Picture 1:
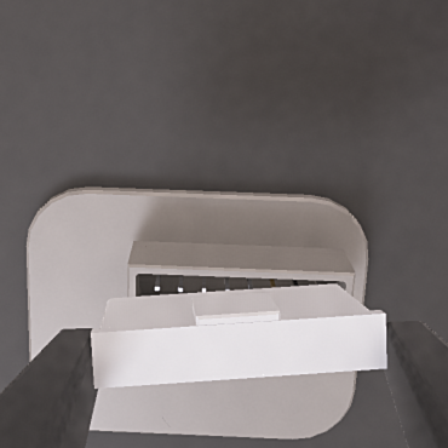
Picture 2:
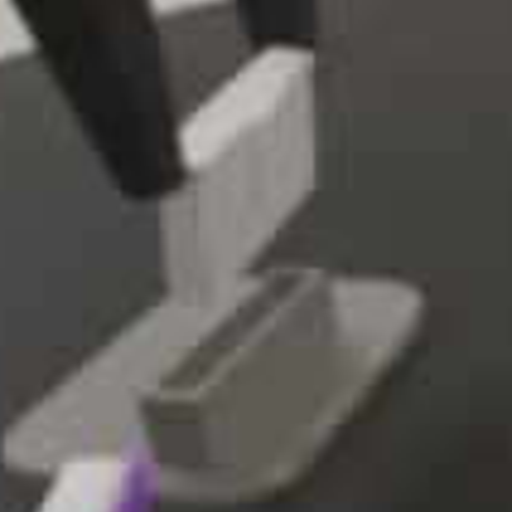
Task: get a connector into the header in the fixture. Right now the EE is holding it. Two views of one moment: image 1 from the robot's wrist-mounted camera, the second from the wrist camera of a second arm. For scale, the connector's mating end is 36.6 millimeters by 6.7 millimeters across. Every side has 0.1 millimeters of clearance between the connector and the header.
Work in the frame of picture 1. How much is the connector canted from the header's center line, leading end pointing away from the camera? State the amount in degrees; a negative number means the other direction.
12.2

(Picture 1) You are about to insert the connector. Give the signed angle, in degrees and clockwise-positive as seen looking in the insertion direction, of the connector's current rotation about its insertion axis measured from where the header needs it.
-4.9°

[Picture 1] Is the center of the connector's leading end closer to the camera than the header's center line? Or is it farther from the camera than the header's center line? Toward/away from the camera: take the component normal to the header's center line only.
closer

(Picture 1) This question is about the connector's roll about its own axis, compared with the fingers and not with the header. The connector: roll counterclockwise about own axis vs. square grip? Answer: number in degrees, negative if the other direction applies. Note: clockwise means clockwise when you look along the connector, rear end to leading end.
0.9
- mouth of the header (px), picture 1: x=239, y=295
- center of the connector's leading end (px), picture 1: x=224, y=311
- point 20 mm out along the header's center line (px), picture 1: x=246, y=353
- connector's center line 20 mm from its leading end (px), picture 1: x=239, y=348
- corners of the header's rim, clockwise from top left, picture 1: x=135, y=273, x=346, y=281, x=343, y=317, x=135, y=309
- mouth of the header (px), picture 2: x=237, y=327
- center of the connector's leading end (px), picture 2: x=247, y=237
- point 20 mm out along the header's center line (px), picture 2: x=205, y=199
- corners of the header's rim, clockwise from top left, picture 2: x=149, y=389, x=276, y=272, x=314, y=273, x=190, y=393
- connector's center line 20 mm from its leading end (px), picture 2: x=239, y=107
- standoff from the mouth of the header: 12.9 mm
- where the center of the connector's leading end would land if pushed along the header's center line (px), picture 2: x=266, y=318
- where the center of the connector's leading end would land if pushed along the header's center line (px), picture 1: x=222, y=278
